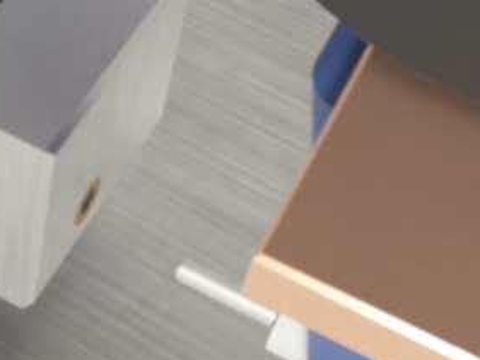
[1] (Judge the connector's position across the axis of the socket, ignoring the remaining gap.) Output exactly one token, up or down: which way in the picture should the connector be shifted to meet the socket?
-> up
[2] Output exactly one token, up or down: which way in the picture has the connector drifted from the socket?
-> down
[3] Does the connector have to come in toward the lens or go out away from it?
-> in
